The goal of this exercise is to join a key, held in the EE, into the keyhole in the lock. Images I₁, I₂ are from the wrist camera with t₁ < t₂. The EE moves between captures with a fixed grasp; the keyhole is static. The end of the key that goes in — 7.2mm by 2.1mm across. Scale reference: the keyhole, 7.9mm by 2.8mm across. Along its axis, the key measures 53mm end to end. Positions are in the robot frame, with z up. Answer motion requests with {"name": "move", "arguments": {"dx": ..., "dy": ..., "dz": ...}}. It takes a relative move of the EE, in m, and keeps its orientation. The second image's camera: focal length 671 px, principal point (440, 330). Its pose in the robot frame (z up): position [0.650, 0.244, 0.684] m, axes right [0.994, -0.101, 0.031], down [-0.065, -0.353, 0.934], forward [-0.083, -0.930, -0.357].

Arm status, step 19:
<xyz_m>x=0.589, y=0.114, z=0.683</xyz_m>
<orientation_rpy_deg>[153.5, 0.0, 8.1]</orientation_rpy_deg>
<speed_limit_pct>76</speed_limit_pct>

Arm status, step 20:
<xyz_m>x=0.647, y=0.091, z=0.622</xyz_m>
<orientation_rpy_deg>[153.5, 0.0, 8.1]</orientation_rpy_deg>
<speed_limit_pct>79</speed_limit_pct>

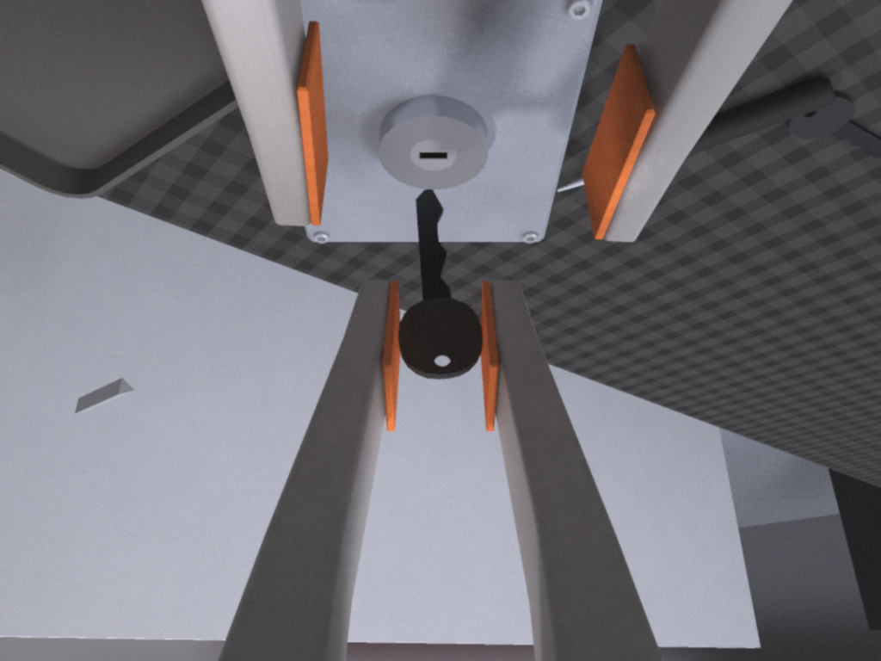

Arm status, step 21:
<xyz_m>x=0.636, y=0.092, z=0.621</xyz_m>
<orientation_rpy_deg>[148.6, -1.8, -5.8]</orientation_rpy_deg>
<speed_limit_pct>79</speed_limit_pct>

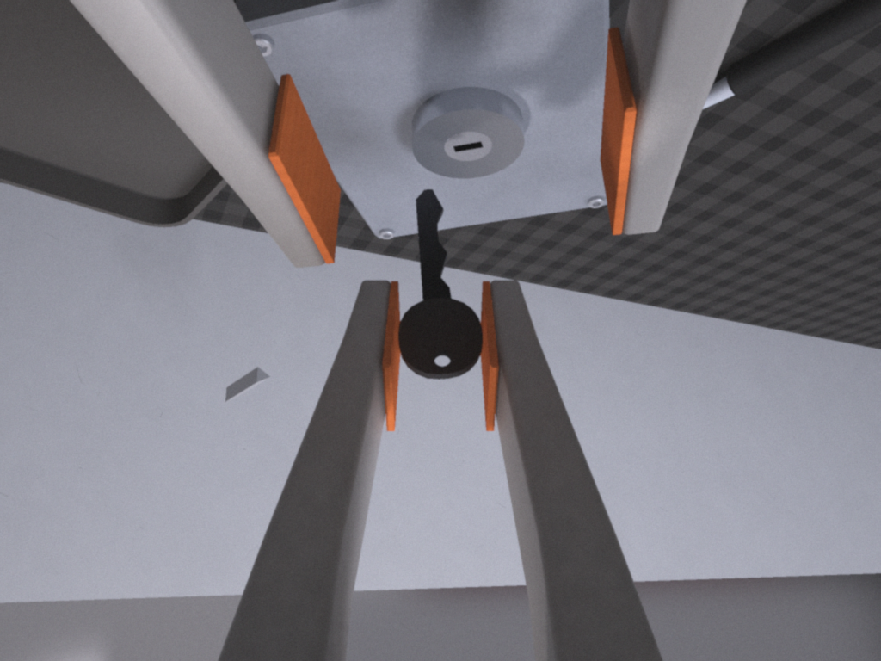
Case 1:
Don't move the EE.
{"name": "move", "arguments": {"dx": 0.000, "dy": 0.000, "dz": 0.000}}

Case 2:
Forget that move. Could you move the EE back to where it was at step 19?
{"name": "move", "arguments": {"dx": -0.047, "dy": 0.022, "dz": 0.062}}
